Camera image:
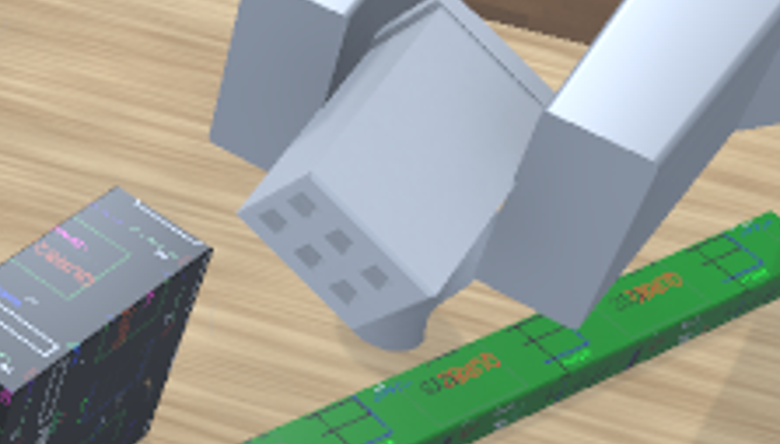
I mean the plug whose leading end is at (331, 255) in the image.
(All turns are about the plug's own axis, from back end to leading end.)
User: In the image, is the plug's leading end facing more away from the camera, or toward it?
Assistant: toward
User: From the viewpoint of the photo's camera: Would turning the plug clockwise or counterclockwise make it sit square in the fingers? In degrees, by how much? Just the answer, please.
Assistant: counterclockwise, 28.4 degrees
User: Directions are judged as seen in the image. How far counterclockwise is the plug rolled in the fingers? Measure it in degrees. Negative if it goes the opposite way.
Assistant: -28.4
